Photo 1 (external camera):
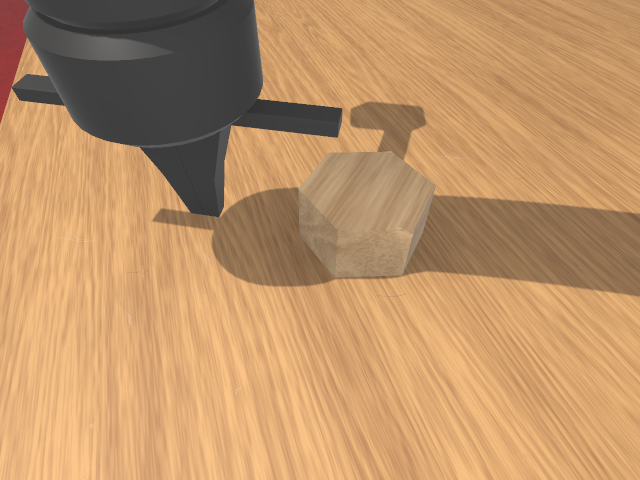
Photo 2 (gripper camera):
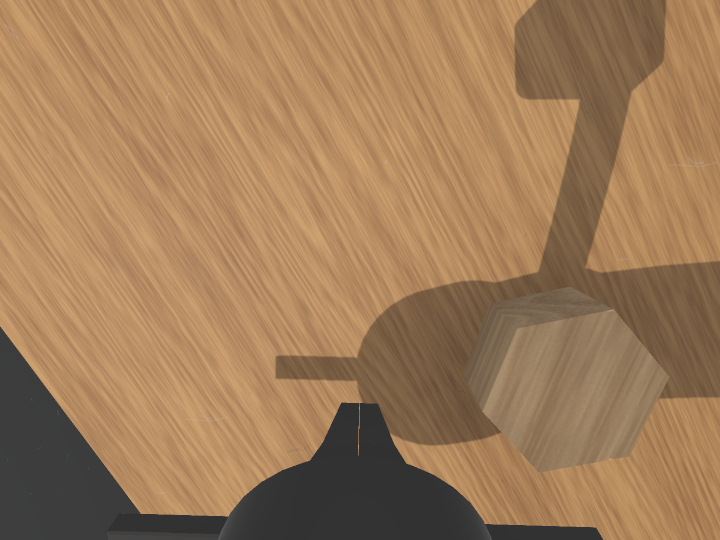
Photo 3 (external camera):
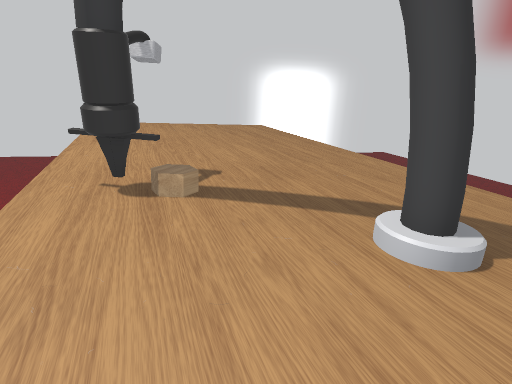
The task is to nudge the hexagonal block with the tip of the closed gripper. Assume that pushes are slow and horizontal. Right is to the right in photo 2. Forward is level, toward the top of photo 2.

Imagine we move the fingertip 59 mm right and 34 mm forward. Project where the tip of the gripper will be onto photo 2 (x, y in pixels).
(531, 318)

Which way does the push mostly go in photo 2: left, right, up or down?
right

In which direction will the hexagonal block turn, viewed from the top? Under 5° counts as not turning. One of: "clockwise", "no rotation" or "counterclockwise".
clockwise
